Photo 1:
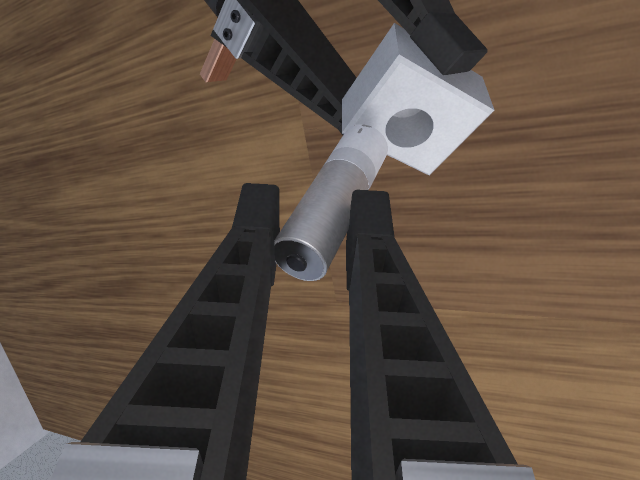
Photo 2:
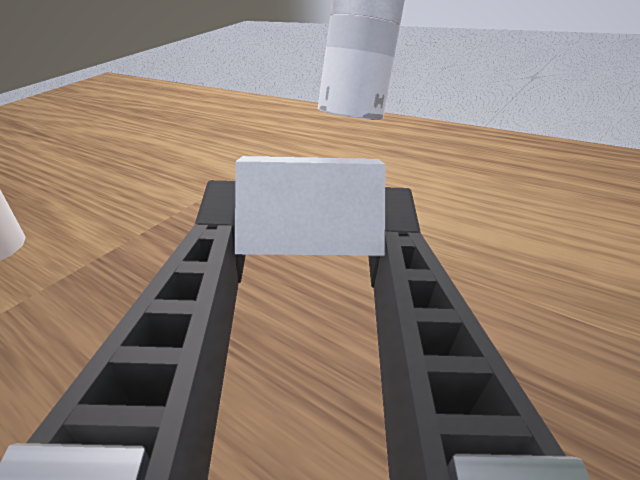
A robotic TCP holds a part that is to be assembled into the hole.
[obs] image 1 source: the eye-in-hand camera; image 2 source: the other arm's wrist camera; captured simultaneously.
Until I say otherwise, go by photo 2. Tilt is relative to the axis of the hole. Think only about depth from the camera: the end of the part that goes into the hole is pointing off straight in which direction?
Away from the camera
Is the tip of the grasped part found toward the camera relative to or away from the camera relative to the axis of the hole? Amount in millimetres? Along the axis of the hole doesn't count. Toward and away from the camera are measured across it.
12.4 mm toward
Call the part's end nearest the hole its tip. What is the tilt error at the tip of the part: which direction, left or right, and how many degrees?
Left, 8.1°
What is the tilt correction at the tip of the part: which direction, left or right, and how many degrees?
Right, 8.1°
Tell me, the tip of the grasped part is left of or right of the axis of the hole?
Right
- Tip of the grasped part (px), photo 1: (365, 144)
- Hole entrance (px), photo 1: (409, 128)
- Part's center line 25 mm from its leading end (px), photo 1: (335, 195)
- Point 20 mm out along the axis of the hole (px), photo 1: (415, 171)
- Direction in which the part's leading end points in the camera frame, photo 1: [0.38, -0.67, 0.64]
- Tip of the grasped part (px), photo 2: (350, 115)
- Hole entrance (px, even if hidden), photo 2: (318, 169)
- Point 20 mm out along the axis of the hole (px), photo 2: (319, 87)
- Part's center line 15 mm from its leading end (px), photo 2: (362, 40)
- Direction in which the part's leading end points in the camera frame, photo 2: [-0.14, 0.93, 0.33]
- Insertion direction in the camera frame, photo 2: [-0.01, 1.00, 0.00]
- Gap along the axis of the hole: 9.9 mm
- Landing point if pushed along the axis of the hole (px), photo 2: (349, 160)
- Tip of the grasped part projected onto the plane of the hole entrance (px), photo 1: (364, 125)
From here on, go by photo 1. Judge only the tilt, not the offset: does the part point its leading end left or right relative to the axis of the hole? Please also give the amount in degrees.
19.1 deg right
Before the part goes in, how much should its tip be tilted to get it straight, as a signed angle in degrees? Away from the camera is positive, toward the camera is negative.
-7.6°
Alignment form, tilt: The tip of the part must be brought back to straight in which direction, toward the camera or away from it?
The tip must be brought back 7.6° toward the camera.
